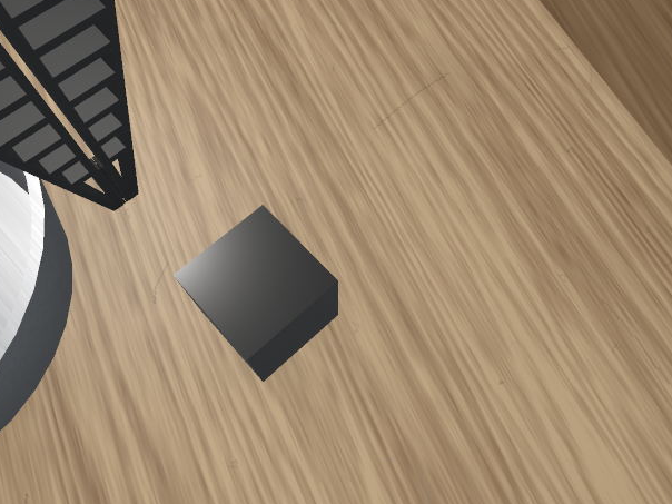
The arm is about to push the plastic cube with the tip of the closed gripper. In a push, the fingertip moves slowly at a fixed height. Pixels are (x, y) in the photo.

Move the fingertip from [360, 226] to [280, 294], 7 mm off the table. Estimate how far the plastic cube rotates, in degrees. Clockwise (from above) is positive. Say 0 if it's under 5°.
0
